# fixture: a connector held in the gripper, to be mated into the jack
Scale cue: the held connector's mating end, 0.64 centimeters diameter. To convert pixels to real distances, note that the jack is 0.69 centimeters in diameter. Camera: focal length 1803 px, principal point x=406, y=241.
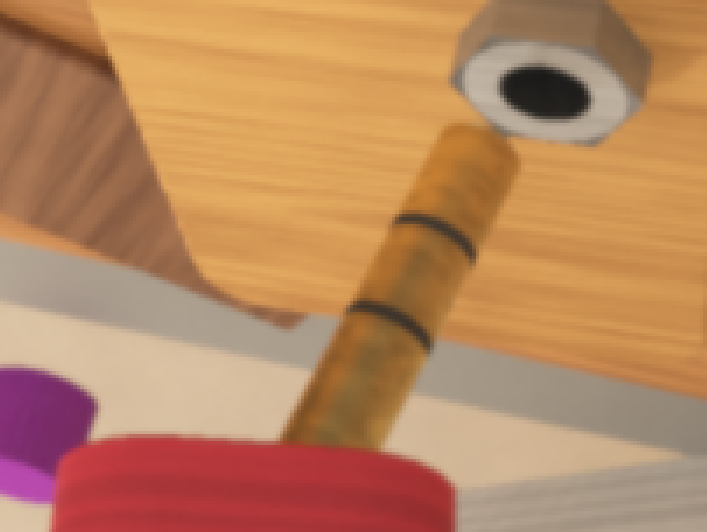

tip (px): x=485, y=142
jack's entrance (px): x=545, y=93
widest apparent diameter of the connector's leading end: 62 px
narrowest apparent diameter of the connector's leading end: 33 px
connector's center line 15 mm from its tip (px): x=399, y=310
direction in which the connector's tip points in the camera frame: [0.41, -0.78, 0.47]
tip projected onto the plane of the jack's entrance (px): x=498, y=88
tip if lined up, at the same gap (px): x=533, y=146
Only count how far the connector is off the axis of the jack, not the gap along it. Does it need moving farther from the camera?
No.
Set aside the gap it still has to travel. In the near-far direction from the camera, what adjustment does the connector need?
Move it nearer the camera.
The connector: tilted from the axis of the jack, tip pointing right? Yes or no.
yes
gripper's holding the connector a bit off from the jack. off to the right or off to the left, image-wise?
to the left
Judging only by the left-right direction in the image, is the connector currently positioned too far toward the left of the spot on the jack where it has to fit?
Yes
